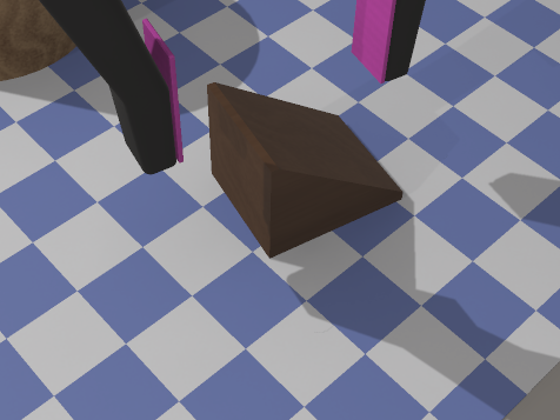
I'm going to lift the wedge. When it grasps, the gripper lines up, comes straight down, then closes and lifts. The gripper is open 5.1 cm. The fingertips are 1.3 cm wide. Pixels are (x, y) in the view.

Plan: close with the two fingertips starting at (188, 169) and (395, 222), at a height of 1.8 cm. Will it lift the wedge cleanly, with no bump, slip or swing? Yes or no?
No
